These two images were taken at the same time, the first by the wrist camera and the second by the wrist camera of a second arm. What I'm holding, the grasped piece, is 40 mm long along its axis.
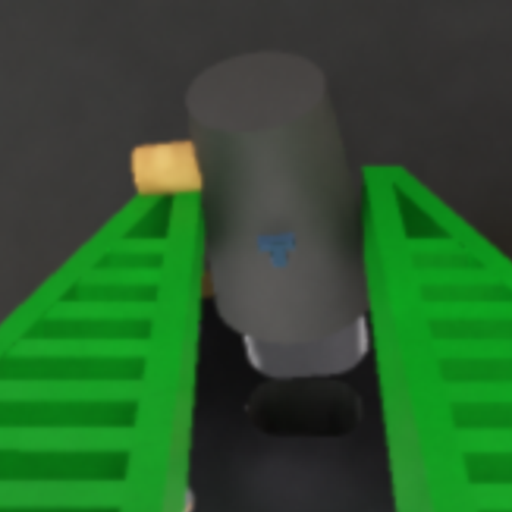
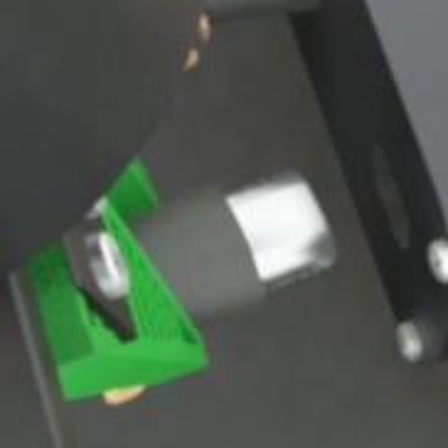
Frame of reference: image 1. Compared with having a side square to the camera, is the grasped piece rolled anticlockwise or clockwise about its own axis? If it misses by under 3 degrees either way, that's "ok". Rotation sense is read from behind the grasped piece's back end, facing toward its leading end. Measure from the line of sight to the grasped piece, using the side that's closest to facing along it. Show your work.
Across its leading end, its midline runs from [253, 353] to [363, 344]
Square to the camera, that would run from [254, 359] to [362, 338]
So it's rolled about 8° clockwise
Answer: clockwise
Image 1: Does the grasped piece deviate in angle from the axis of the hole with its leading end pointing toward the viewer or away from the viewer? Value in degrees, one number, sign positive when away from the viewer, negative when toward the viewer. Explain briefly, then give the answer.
If it were straight, the grasped piece would be seen about 38° from end-on
It's seen about 37° from end-on
Its back end leans 38 - 37 = 1° toward the viewer, so its leading end points away from the viewer
Answer: 1
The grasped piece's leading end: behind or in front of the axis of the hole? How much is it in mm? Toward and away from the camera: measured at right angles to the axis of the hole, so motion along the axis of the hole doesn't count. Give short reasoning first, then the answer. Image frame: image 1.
Image 1: leading end at [308, 348], hole at [304, 407]
Image 2: leading end at [313, 216], hole at [390, 196]
Let g be the gap along the axis, d the offset away from image 1's camera, and s the offset to the right in image 1
s ≈ 0.2 mm
In image 1 it looks 6.6 mm out along the axis: 0.58 g + 0.82 d = 6.6
In image 2 it looks 9.9 mm out along the axis: 0.97 g + 0.24 d + 0.09 s = 9.9
Solving: g = 9.9 mm, d = 1.0 mm
Answer: behind, 1.0 mm
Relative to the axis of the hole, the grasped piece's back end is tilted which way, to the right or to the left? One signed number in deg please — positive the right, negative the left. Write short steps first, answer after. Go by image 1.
Leading end at [308, 348]
30 mm back along its center line: [270, 166]
If it were straight, that would be at [315, 158]
The difference has a component of 44.1 px to the left
At about 10.31 px/mm, that's 44.1 / 10.31 = 4.3 mm
Its back end leans asin(4.3 / 30) = 8° that way, so its leading end points to the right
Answer: -8
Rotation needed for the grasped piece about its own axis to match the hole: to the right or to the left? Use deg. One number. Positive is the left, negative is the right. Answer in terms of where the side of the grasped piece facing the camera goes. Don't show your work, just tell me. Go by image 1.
0
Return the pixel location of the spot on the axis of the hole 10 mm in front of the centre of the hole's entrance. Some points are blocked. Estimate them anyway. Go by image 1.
[306, 356]
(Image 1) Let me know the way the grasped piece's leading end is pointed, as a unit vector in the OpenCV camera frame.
[0.18, 0.68, 0.71]
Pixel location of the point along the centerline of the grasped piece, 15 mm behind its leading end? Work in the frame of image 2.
[204, 257]
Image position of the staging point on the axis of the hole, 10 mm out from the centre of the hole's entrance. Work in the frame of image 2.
[314, 214]
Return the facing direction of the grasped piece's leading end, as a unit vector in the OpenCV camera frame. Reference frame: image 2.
[0.92, -0.34, 0.18]
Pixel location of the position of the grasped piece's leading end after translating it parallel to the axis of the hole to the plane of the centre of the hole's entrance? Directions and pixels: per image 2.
[388, 198]
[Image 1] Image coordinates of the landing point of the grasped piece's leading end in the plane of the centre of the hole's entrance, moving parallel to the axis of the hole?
[306, 400]
